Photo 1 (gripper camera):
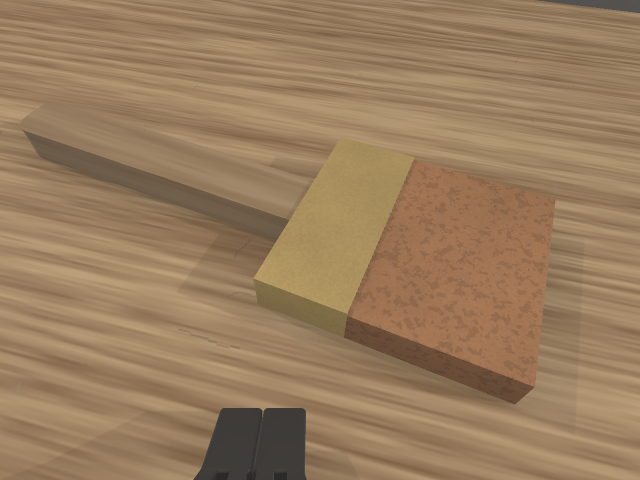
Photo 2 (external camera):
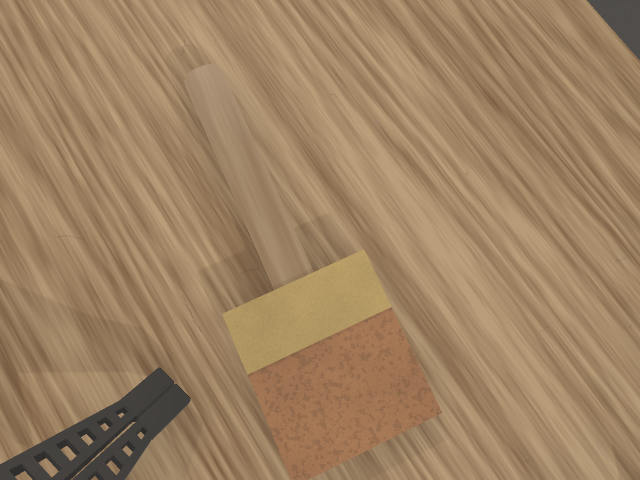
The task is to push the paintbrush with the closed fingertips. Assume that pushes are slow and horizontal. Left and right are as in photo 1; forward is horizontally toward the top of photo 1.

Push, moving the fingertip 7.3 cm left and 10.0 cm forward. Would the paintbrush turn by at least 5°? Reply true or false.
true

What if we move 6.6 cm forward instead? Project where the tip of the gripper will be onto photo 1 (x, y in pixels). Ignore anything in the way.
(280, 203)
